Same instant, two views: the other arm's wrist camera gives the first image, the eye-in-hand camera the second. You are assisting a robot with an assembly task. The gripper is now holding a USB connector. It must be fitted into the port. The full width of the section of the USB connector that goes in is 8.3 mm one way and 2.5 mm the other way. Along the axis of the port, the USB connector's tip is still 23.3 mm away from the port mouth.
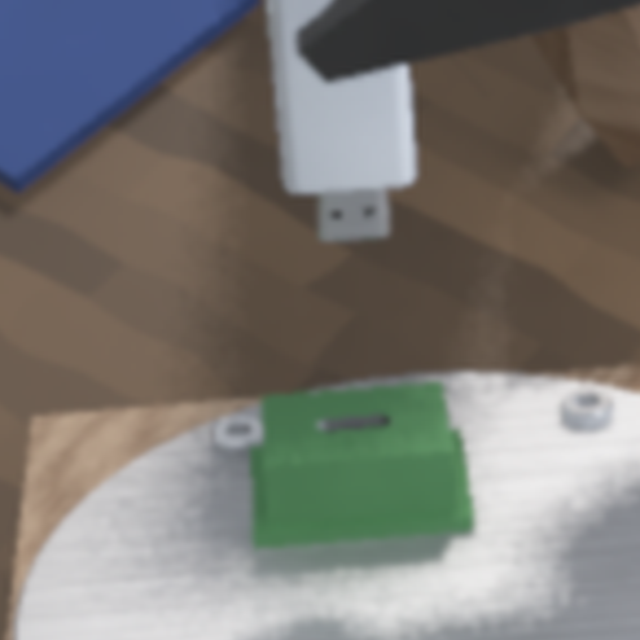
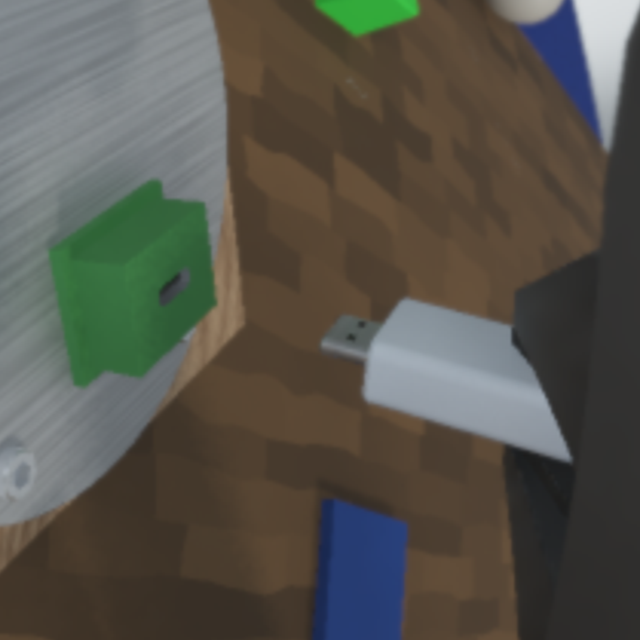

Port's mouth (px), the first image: (355, 422)
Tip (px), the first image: (354, 236)
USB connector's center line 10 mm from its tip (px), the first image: (348, 153)
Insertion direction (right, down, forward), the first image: [0.07, 0.87, 0.48]
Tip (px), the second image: (331, 333)
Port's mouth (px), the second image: (174, 286)
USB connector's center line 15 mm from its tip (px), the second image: (445, 364)
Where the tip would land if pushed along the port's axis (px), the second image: (170, 308)
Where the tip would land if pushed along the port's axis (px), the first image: (368, 411)
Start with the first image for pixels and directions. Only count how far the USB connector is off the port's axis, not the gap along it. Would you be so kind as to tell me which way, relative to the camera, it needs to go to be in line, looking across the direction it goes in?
Toward the camera
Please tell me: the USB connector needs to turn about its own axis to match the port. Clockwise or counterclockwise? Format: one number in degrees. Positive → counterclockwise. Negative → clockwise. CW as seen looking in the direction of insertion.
1.4
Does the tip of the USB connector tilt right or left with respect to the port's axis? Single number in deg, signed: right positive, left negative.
0.1
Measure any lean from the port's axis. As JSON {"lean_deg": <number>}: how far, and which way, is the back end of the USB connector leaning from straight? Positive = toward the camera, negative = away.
{"lean_deg": -6.8}
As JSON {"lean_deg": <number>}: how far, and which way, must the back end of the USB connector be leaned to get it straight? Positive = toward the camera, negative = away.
{"lean_deg": 6.8}
